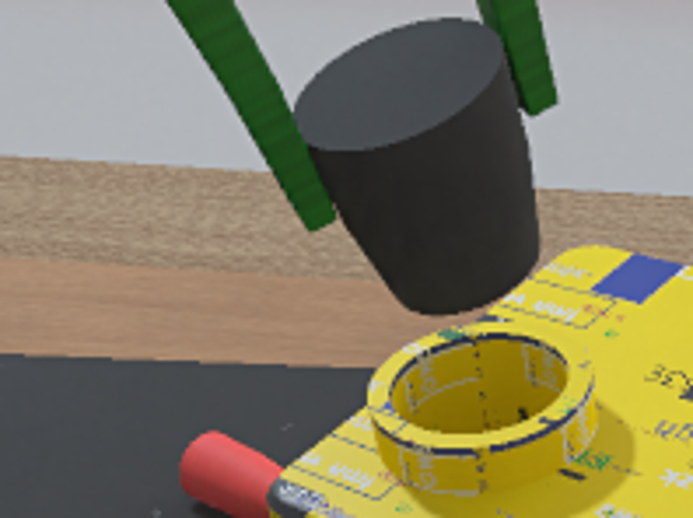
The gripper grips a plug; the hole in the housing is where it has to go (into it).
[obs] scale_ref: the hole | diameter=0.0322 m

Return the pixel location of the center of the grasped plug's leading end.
(465, 264)
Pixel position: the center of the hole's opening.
(478, 381)
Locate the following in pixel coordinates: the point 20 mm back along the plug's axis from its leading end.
(428, 167)
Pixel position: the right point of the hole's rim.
(568, 366)
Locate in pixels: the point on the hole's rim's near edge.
(486, 432)
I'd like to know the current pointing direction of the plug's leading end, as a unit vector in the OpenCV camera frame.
[0.37, 0.68, 0.63]
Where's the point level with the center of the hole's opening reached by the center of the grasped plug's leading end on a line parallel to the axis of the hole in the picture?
(486, 395)
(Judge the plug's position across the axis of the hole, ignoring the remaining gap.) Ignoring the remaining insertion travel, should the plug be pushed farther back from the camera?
Yes.
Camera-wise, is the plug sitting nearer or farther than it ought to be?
nearer
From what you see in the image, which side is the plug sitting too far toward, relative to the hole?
The right
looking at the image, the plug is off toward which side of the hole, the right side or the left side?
the right side
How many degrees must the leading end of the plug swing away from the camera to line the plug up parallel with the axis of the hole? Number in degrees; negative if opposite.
-7
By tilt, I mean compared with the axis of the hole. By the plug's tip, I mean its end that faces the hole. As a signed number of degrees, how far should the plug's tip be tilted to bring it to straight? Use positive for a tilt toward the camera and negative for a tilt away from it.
+7°
